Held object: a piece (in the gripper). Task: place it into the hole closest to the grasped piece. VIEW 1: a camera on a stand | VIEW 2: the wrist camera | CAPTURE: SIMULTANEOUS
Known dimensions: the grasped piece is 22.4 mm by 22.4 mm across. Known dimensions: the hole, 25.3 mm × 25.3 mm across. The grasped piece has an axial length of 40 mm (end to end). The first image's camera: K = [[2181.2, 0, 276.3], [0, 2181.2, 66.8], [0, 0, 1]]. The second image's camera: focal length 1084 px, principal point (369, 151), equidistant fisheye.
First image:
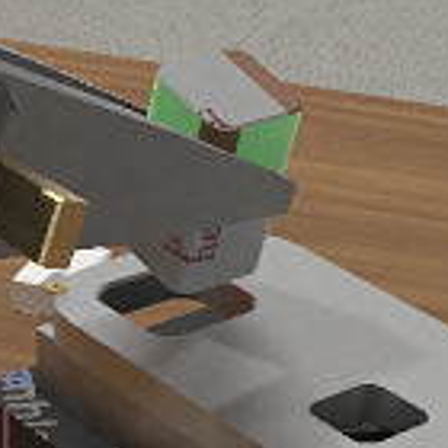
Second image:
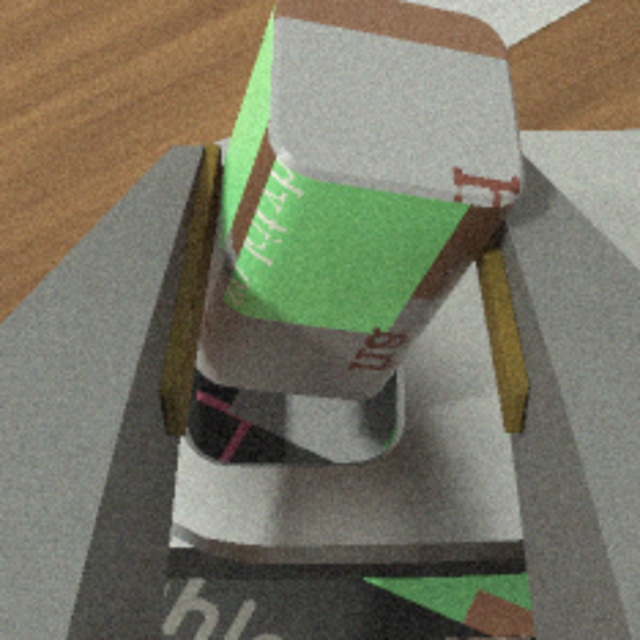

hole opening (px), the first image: (176, 297)
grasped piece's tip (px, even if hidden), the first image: (188, 252)
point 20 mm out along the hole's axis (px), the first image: (178, 206)
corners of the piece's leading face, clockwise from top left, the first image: (114, 234), (198, 209), (261, 270), (177, 298)
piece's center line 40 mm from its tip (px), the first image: (230, 88)
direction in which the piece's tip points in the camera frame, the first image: [-0.22, 0.82, 0.53]
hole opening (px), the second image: (292, 364)
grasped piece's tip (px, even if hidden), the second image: (290, 308)
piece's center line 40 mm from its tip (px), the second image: (398, 88)
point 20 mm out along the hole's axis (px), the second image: (284, 280)
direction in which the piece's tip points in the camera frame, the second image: [-0.29, 0.59, 0.75]
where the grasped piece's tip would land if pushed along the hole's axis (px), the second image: (294, 345)
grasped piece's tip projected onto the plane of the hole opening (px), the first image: (186, 294)
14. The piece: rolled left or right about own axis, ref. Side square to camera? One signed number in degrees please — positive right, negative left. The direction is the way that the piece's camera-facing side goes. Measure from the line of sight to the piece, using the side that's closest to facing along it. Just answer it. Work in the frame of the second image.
21
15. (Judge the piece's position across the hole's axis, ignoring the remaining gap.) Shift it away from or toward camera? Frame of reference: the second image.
Toward
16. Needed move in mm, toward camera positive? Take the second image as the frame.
2.6 mm
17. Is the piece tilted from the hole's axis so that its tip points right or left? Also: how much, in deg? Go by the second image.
left, 16°
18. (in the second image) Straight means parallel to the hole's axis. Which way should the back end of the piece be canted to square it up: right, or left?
It should be canted left.
